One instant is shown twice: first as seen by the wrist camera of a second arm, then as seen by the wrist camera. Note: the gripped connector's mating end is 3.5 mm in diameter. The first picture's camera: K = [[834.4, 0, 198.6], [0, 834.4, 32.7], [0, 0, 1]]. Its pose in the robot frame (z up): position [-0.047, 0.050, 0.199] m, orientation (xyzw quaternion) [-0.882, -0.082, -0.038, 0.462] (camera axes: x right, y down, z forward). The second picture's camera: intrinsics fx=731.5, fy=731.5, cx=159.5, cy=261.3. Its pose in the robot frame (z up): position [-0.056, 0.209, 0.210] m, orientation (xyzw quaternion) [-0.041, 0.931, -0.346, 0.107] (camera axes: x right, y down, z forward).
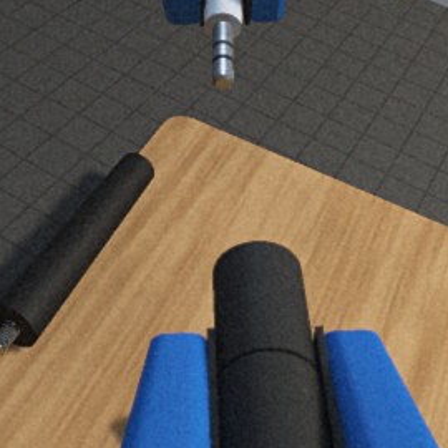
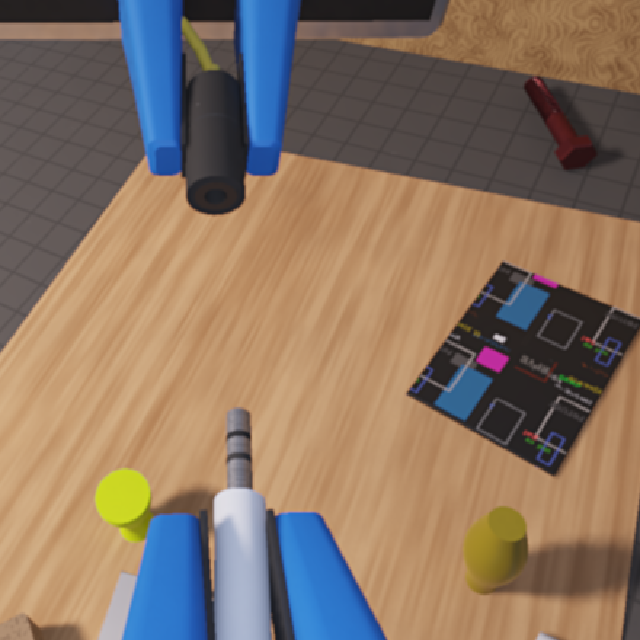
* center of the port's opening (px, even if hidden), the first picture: (256, 273)
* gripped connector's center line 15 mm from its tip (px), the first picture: (222, 23)

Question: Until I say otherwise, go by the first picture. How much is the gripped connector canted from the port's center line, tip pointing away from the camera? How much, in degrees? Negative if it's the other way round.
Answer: 10.7

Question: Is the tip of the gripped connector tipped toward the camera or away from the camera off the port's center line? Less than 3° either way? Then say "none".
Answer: away
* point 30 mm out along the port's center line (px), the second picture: (219, 344)

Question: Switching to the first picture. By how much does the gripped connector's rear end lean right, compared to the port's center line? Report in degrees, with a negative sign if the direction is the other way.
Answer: 2.9

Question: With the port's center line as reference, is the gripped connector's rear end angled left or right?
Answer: right
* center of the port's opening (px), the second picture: (215, 196)
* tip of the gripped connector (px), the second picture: (238, 412)
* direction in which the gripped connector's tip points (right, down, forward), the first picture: [-0.02, 0.66, -0.75]
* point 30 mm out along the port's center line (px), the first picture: (242, 123)
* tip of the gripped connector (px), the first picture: (222, 83)

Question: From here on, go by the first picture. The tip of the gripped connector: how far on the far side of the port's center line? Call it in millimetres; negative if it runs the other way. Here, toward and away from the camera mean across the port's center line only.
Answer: 0
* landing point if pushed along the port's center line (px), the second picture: (229, 197)
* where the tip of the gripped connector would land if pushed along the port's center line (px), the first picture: (236, 275)
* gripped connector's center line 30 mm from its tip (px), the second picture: (242, 630)

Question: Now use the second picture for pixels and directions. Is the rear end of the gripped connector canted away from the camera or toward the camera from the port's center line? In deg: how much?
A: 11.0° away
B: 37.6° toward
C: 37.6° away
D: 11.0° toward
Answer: D
